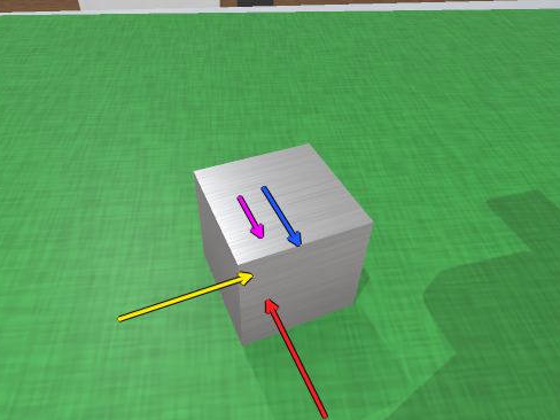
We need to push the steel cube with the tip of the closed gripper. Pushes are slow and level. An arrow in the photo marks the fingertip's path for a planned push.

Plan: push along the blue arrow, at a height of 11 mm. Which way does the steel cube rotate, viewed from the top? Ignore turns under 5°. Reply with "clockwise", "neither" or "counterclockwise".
clockwise
